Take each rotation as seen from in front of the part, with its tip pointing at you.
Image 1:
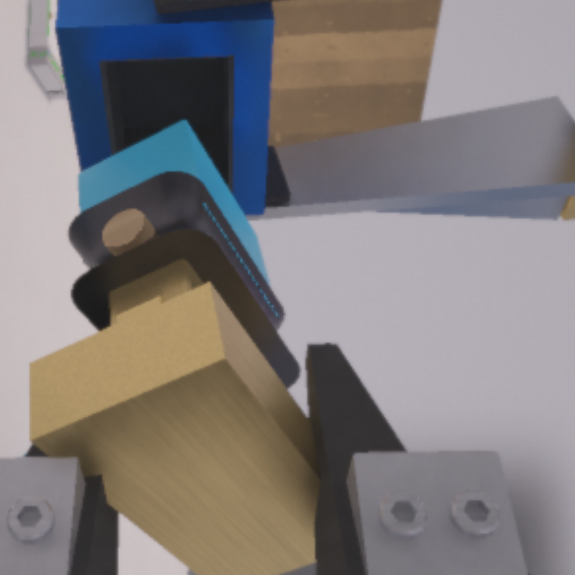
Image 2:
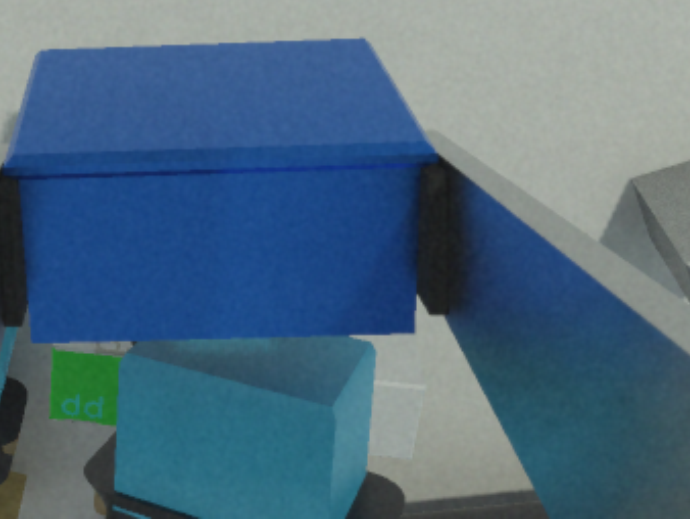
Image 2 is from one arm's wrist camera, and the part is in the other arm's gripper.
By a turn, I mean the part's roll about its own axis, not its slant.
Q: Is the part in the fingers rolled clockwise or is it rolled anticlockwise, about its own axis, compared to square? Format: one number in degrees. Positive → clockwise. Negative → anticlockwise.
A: 25
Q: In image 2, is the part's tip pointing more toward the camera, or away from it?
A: Toward
